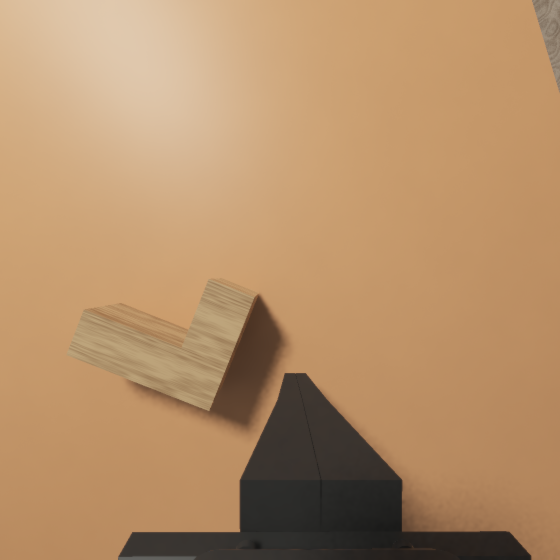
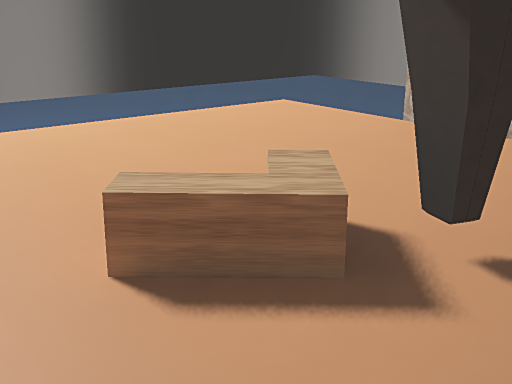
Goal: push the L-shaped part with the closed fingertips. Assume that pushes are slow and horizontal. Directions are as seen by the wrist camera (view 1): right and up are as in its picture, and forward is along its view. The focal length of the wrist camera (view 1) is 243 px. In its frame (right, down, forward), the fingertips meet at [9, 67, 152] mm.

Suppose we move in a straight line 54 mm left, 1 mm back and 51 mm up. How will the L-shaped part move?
It slides, and turns counterclockwise by about 35° (seen from above).

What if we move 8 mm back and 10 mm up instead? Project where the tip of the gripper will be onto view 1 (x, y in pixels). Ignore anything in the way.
[295, 375]
